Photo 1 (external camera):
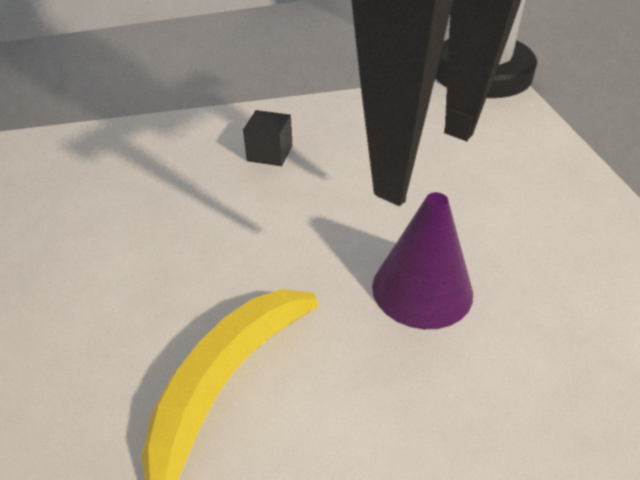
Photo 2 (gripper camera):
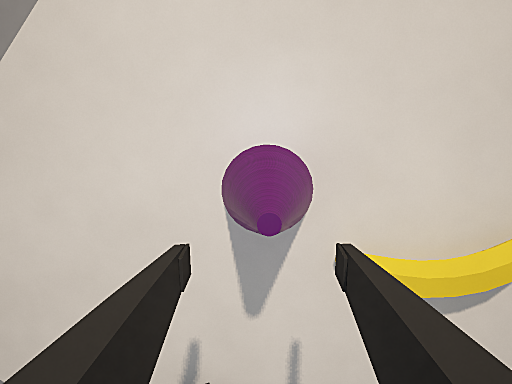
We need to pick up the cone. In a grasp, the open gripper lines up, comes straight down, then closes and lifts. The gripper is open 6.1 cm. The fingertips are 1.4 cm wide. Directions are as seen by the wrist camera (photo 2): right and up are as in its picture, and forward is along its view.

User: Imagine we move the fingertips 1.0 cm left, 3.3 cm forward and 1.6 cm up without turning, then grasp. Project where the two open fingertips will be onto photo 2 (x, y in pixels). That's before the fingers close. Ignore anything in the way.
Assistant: [182, 215] and [301, 215]

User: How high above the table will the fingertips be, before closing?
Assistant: 4.8 cm

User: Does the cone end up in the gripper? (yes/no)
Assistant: yes
